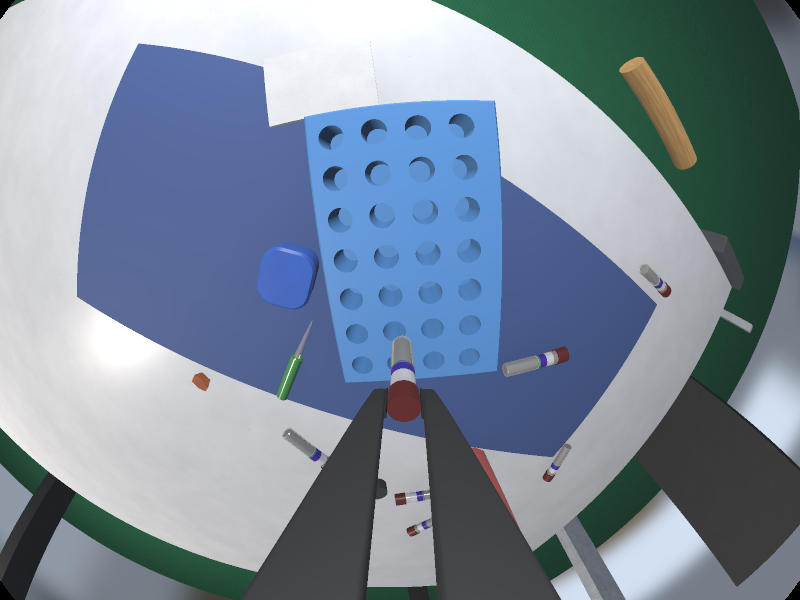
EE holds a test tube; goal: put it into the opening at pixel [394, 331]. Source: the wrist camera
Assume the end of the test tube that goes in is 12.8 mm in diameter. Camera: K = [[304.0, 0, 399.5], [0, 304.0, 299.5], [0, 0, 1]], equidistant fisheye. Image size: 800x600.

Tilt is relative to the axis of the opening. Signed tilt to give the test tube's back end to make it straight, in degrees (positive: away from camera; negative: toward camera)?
+4°
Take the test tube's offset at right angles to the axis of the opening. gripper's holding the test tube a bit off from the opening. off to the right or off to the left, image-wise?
to the right
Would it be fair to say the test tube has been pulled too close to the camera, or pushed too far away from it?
pushed
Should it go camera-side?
Yes.
